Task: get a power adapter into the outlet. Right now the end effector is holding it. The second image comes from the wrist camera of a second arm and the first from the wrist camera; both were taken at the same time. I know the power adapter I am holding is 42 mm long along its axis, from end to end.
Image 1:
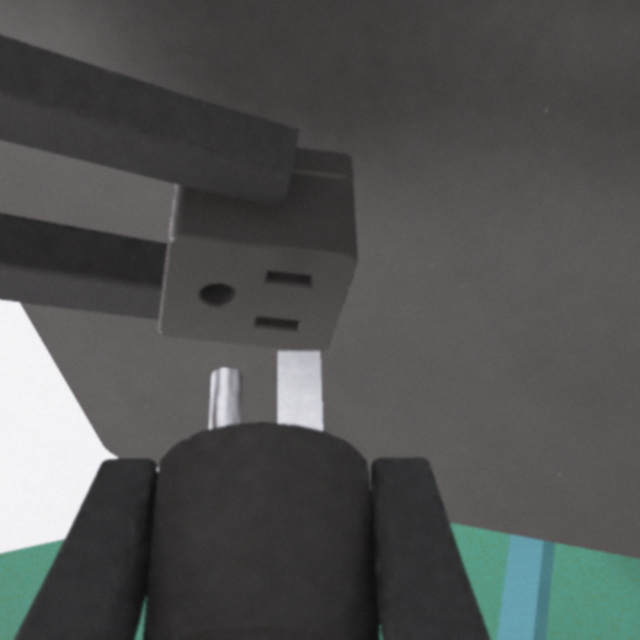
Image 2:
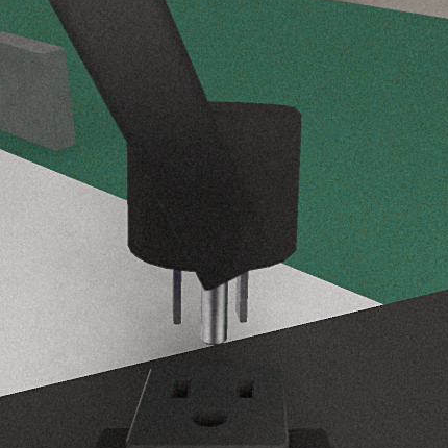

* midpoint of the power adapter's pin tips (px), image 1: (265, 372)
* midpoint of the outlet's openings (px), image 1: (253, 299)
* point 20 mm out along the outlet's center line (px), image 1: (248, 408)
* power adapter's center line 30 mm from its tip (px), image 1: (262, 574)
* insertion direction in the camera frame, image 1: [0.01, -0.69, 0.72]
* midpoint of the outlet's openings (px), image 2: (212, 400)
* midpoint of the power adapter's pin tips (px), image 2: (211, 328)
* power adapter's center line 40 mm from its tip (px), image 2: (214, 116)
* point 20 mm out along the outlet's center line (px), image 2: (210, 301)
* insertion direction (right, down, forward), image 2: [0.01, 0.98, 0.22]
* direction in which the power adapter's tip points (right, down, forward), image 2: [-0.03, 0.98, 0.20]
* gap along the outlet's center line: 13.7 mm
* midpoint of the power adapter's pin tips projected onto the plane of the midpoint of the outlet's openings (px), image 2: (212, 394)
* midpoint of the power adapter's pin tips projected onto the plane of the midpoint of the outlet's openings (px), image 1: (267, 300)
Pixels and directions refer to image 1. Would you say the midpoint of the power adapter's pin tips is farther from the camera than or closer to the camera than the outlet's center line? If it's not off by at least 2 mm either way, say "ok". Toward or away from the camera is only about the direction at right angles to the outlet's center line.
ok
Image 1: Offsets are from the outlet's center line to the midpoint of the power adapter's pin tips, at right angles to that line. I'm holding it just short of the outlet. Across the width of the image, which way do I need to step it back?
To the left.
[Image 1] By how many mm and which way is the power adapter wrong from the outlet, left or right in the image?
2.3 mm right
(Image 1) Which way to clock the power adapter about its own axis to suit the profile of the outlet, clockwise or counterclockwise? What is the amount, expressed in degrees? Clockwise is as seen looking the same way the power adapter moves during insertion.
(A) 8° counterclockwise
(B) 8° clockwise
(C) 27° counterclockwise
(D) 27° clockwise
B
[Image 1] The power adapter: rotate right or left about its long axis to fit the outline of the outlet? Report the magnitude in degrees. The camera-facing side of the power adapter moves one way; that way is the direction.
right, 8°
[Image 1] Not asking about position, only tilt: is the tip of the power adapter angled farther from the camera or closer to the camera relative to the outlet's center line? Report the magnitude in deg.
closer, 2°
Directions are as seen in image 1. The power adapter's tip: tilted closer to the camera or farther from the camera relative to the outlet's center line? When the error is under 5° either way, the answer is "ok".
ok
